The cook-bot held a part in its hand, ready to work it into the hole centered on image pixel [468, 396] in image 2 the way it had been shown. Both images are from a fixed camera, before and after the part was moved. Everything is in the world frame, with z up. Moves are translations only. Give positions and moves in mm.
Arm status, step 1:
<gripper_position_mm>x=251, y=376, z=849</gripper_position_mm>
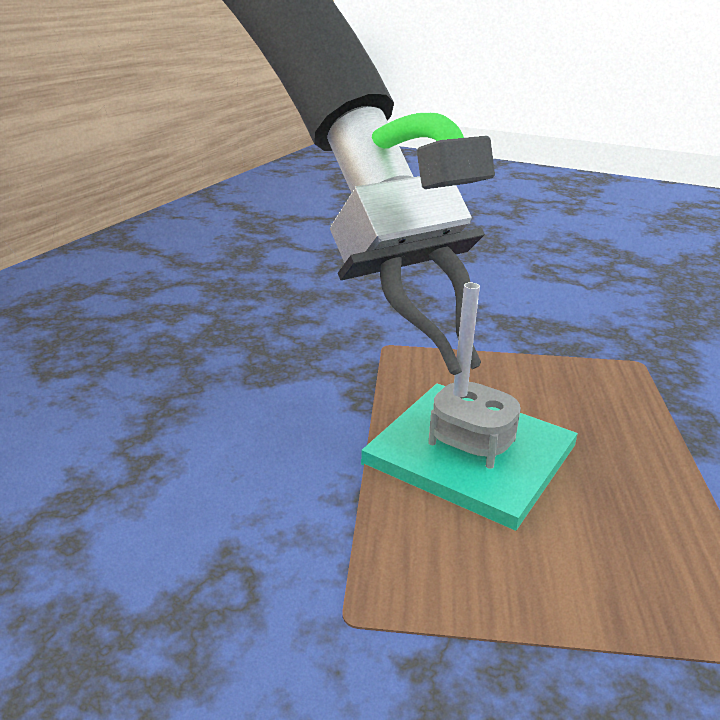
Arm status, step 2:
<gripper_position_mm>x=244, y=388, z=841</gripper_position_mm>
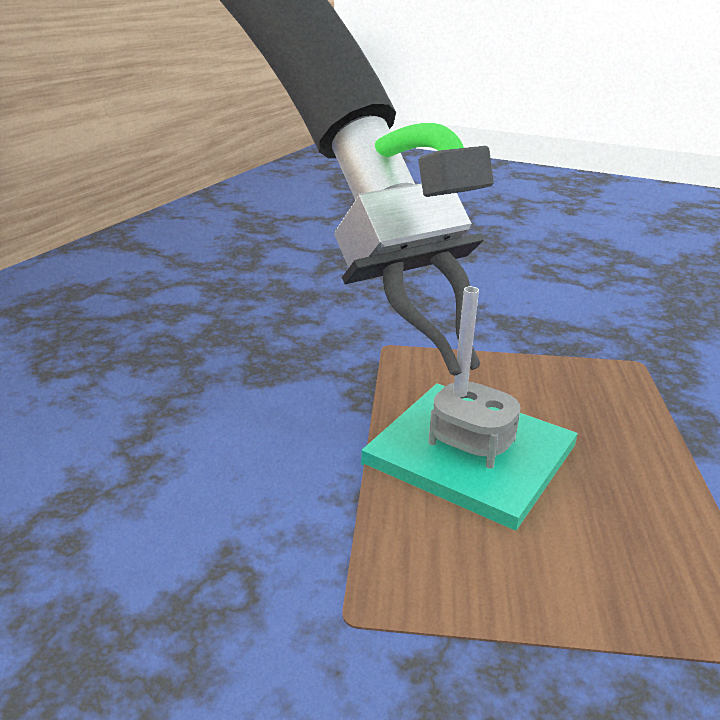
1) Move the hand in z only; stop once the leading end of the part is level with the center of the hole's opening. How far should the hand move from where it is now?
x=0, y=0, z=0
